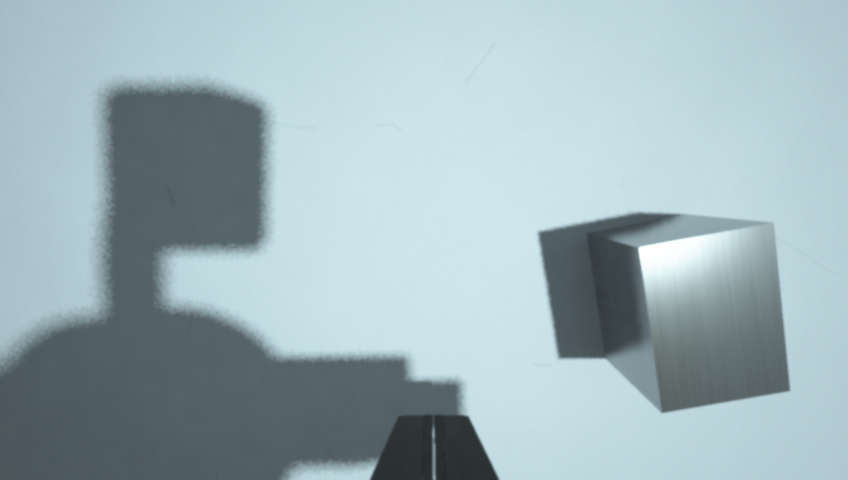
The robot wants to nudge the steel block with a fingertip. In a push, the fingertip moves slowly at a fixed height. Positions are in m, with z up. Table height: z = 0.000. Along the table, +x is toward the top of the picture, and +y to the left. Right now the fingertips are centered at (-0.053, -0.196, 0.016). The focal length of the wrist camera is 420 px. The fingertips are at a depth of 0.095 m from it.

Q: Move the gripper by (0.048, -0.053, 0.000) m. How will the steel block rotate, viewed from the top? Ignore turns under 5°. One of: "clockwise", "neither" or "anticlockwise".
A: clockwise
